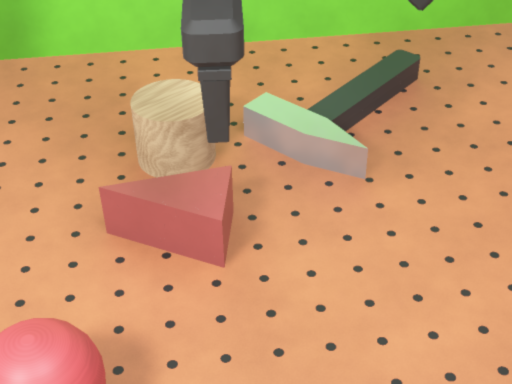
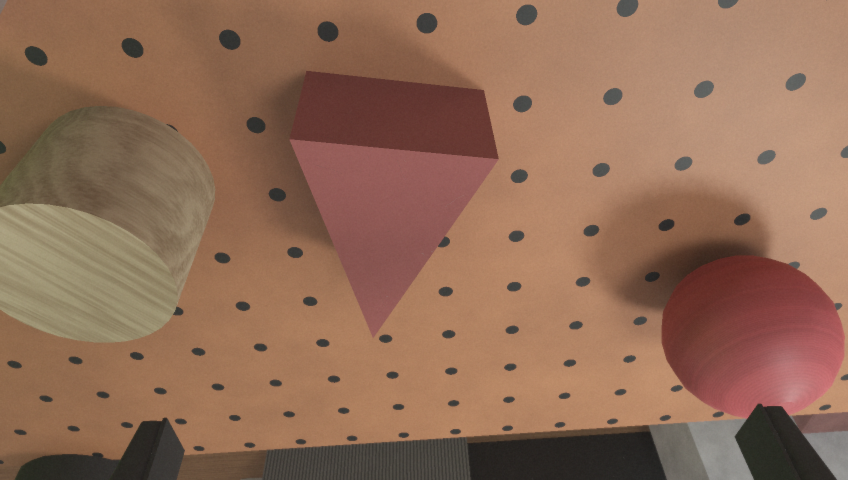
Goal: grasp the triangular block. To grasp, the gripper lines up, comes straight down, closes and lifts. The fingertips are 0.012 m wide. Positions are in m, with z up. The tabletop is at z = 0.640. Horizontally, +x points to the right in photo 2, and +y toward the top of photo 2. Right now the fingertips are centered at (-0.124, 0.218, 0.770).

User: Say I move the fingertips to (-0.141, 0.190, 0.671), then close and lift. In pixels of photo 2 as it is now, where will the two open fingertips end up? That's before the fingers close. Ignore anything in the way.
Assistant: (231, 207) and (541, 203)

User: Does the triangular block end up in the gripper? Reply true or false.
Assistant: true

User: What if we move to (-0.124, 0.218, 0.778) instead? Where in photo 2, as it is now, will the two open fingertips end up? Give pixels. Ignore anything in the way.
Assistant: (164, 474) and (763, 458)

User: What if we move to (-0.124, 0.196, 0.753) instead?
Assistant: (223, 414) and (680, 404)

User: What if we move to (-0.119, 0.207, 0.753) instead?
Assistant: (236, 385) and (716, 374)

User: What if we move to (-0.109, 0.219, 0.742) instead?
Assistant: (280, 311) and (760, 302)

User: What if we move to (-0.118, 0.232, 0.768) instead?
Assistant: (193, 378) and (803, 364)

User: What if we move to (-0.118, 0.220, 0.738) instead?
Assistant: (242, 292) and (714, 283)
